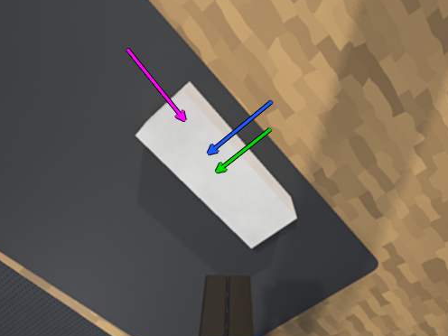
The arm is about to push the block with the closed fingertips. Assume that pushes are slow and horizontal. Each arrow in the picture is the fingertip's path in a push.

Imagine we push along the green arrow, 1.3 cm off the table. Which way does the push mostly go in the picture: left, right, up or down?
left

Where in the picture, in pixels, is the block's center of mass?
(222, 169)

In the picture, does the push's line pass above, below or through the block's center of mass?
Through it

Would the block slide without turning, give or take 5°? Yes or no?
Yes
